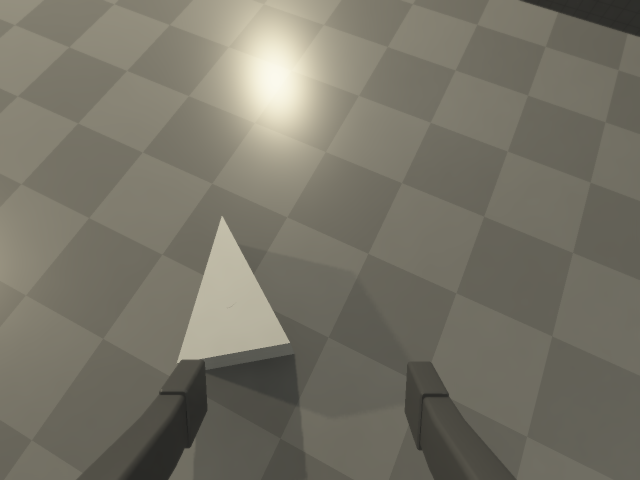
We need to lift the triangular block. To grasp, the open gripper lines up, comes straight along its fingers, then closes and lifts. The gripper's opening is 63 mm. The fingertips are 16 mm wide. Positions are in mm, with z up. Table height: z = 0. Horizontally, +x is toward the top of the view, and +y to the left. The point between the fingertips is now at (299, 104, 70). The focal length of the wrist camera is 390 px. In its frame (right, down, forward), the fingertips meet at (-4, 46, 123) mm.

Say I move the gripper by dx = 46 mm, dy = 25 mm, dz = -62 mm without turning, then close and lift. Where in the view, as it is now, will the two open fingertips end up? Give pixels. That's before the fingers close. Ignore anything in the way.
(199, 297) and (323, 298)

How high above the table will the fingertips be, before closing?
8 mm

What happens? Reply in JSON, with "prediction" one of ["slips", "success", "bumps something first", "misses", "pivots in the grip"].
{"prediction": "success"}

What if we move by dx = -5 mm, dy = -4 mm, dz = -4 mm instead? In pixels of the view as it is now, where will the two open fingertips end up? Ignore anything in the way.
(221, 402) and (417, 404)
